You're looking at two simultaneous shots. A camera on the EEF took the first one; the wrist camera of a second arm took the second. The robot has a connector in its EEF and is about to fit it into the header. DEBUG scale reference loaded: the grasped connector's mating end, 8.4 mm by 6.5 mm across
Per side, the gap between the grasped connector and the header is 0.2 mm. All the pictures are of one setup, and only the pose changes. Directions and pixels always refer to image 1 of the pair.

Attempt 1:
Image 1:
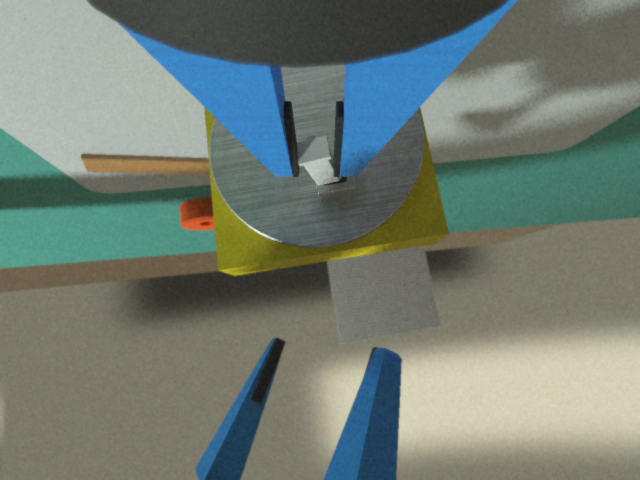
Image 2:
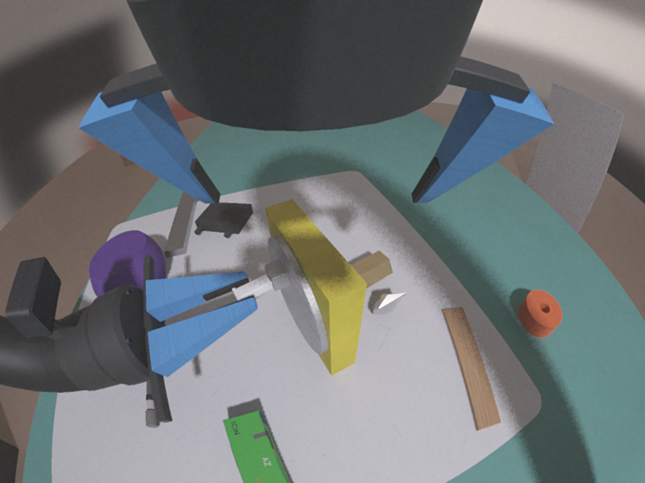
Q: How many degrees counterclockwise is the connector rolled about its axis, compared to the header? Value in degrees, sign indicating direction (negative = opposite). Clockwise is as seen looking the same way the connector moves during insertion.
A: 1
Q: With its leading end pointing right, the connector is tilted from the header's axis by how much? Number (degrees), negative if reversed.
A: 7
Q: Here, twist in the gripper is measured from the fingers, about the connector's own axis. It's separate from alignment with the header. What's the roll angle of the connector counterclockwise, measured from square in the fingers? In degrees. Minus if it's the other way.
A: 10
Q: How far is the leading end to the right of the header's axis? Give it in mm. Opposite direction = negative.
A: -2.4

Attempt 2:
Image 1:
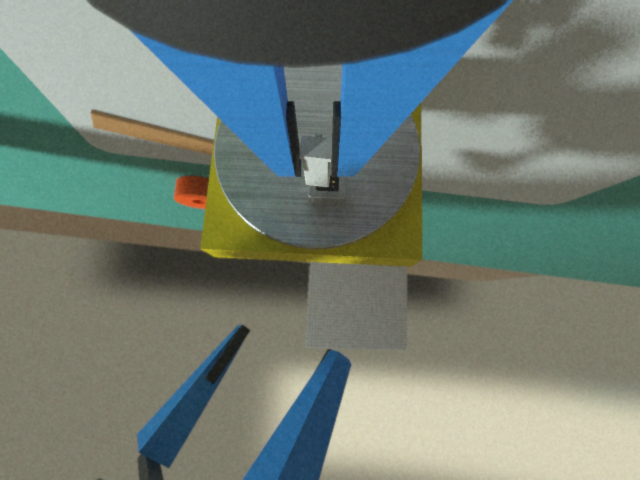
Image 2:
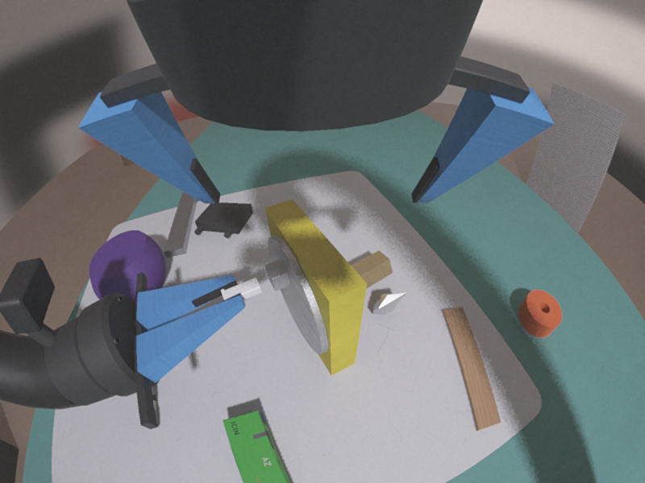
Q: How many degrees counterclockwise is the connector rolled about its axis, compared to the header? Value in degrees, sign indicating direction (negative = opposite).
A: -4
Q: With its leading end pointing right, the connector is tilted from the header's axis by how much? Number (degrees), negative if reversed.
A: 0
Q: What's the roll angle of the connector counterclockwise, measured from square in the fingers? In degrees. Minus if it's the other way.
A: -7
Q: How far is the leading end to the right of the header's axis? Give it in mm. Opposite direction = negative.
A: -3.5

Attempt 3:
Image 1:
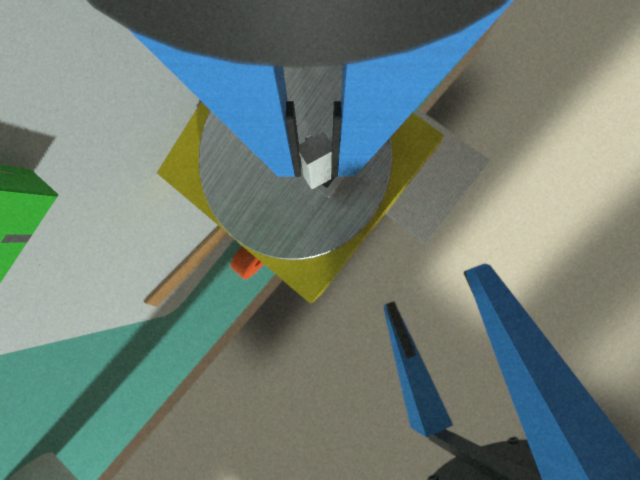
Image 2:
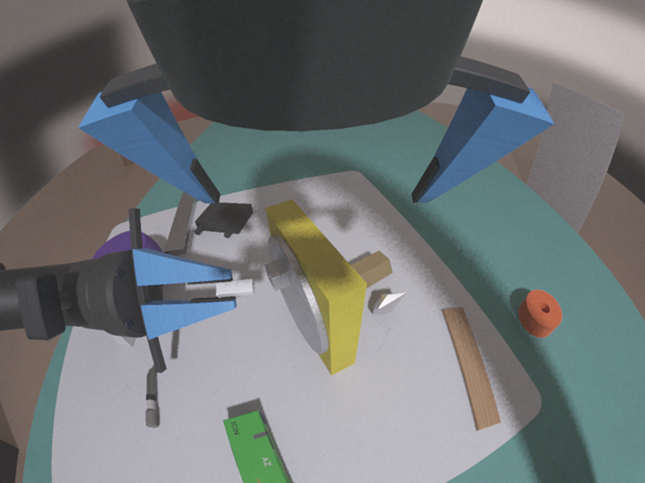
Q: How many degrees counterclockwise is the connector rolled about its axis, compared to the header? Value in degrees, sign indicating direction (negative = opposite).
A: -20
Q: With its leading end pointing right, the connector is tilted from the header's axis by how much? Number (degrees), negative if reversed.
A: -13
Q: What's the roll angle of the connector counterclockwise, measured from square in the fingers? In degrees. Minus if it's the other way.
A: 30
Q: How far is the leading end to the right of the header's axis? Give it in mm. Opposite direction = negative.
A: -1.0

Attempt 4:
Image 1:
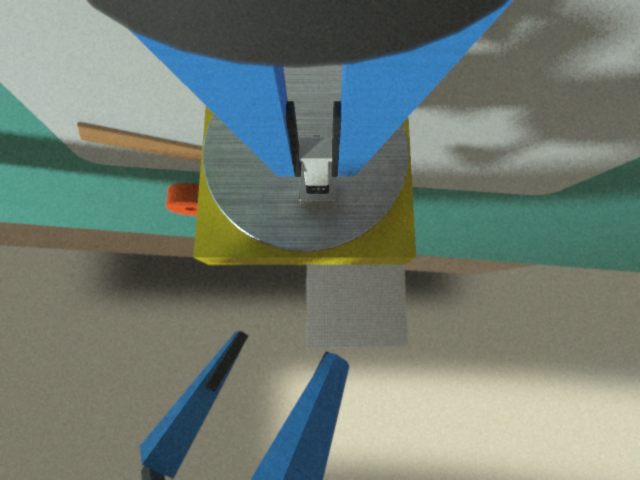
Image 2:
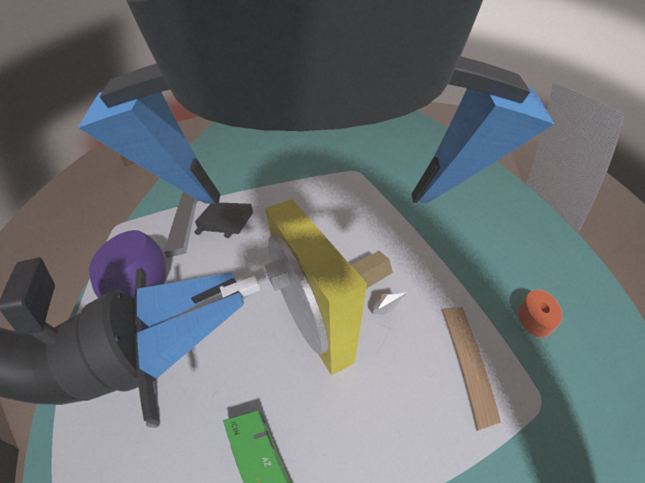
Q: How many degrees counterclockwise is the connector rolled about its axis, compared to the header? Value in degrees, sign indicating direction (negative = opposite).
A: 0
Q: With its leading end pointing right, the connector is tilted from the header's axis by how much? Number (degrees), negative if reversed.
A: 0
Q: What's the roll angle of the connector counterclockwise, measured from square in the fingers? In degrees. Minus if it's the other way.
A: 0
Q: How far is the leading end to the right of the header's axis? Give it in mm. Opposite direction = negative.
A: 0.0

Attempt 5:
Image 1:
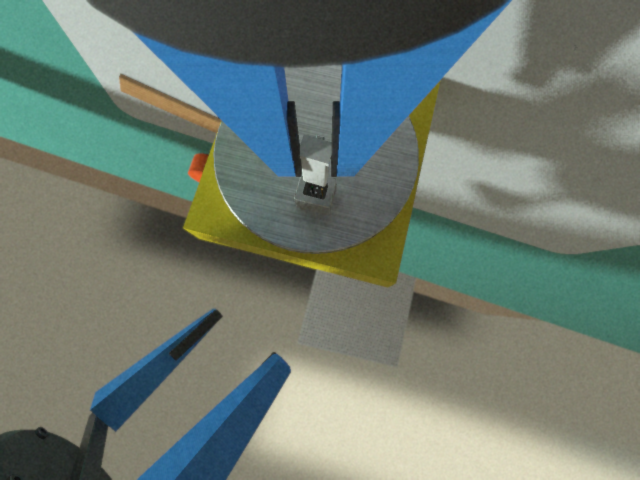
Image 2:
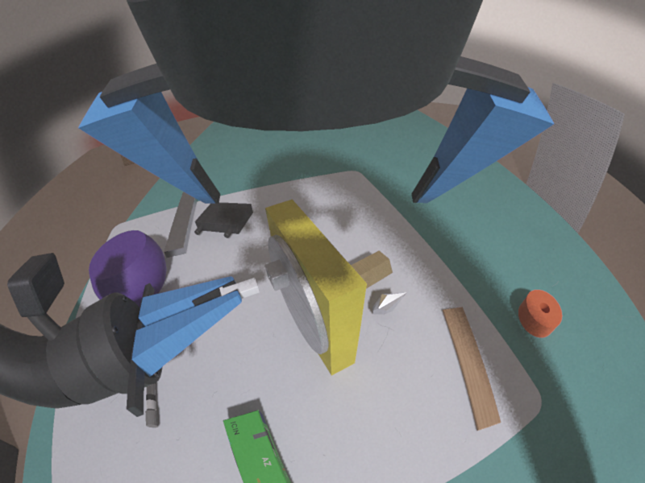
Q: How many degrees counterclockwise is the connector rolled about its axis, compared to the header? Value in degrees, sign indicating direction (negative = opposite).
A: -2
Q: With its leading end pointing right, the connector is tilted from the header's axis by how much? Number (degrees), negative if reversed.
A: -1
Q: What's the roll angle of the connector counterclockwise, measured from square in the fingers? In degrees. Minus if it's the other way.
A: -17
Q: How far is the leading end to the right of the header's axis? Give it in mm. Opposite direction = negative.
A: 0.6
